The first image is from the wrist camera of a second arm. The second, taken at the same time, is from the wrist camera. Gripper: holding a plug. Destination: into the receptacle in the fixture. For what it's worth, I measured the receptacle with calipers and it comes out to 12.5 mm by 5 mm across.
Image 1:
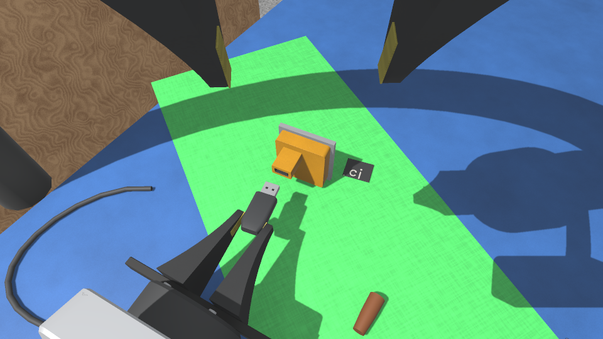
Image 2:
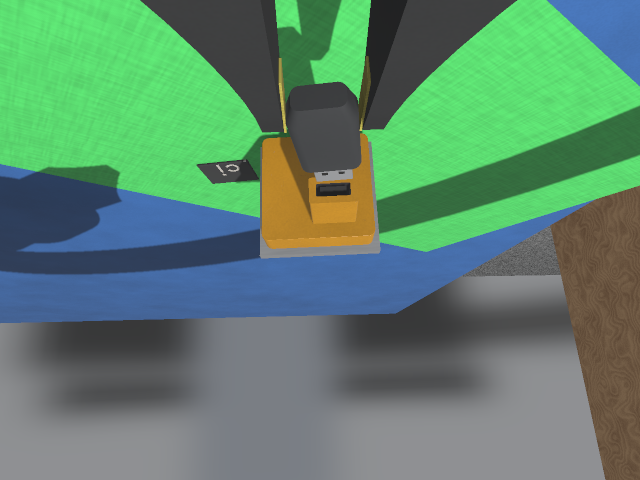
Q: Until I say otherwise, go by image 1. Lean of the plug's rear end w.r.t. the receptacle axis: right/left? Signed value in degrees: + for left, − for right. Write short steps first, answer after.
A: Tip at (272, 184)
30 mm back along its center line: (257, 215)
If it were straight, that would be at (254, 215)
The difference has a component of 2.7 px right
At about 1.32 px/mm, that's 2.7 / 1.32 = 2.0 mm
Its rear end leans asin(2.0 / 30) = 4° that way, so its tip points left
=> -4
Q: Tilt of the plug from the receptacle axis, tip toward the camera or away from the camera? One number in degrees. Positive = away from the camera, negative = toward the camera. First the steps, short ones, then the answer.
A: If it were straight, the plug would be seen about 63° from end-on
It's seen about 60° from end-on
Its rear end leans 63 - 60 = 3° toward the camera, so its tip points away from the camera
=> 3
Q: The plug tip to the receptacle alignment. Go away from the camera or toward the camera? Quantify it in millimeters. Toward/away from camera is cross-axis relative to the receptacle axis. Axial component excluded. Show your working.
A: Image 1: tip at (272, 184), receptacle at (281, 172)
Image 2: tip at (334, 174), receptacle at (333, 189)
Let g be the gap along the axis, d the offset away from image 1's camera, and s the offset to the right in image 1
s ≈ -0.7 mm
In image 1 it looks 12.0 mm out along the axis: 0.87 g + 0.49 d = 12.0
In image 2 it looks 5.0 mm out along the axis: 0.41 g + 0.87 d + 0.28 s = 5.0
Solving: g = 14.2 mm, d = -0.7 mm
=> Away, 0.7 mm
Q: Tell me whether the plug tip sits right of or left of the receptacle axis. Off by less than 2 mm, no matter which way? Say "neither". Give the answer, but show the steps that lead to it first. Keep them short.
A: Tip at (272, 184), receptacle at (281, 172)
Gap along the axis ≈ 14.2 mm
Pushed straight in, it lands at (280, 171)
Its miss has a component of 0.8 px left
Scale that way ≈ 1.22 px/mm
Offset = 0.8 / 1.22 = 0.7 mm
=> neither
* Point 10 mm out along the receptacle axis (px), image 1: (275, 181)
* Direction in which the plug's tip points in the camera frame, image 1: [0.34, -0.75, 0.57]
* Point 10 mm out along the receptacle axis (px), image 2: (333, 177)
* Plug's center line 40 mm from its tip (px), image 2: (320, 106)
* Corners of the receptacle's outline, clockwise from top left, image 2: (315, 183), (350, 182), (351, 195), (316, 196)
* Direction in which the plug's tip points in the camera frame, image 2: [0.12, 0.28, 0.95]
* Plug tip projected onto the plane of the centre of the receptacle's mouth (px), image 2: (334, 191)
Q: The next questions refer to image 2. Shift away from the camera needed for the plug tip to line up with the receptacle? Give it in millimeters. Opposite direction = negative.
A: 0.9
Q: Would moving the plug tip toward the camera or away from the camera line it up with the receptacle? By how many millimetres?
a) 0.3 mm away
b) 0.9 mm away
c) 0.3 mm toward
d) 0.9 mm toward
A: b
